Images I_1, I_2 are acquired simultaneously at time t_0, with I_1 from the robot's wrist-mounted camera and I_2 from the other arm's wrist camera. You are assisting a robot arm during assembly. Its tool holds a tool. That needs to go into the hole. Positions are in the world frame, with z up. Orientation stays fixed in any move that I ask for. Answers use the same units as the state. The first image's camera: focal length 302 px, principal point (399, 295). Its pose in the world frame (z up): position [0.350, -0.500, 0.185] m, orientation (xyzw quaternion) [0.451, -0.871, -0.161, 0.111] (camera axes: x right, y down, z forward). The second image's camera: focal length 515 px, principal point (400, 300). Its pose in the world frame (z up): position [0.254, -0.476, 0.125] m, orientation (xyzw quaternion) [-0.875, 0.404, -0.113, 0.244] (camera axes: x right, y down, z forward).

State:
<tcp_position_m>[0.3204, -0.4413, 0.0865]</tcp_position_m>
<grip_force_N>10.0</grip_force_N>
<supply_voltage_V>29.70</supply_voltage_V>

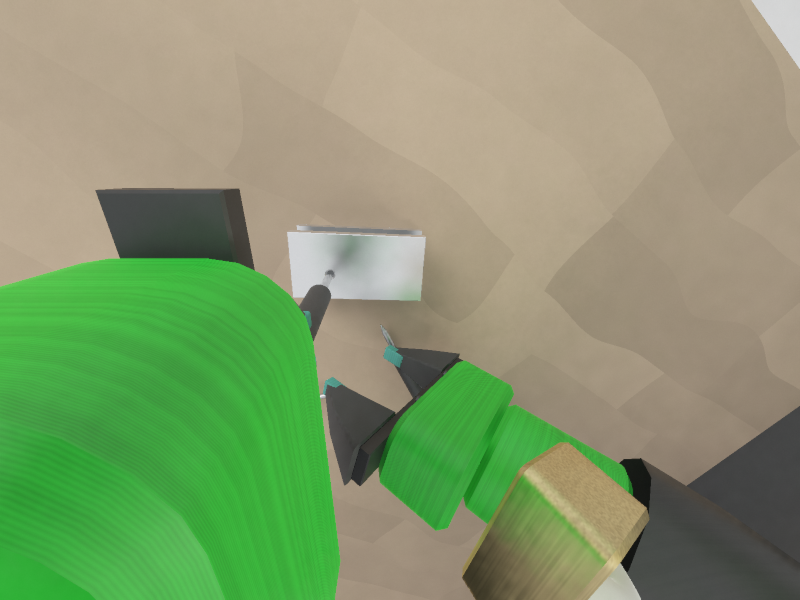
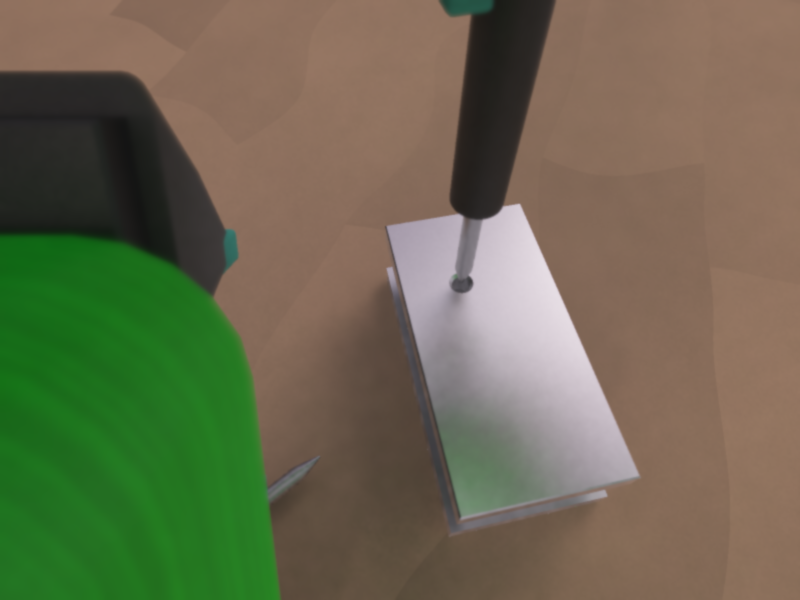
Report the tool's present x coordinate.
0.3204 m
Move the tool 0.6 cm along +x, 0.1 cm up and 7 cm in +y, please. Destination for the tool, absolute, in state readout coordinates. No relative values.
[0.3264, -0.3713, 0.0875]
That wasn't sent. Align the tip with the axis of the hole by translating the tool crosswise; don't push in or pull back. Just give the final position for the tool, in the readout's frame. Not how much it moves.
[0.3204, -0.4414, 0.0865]
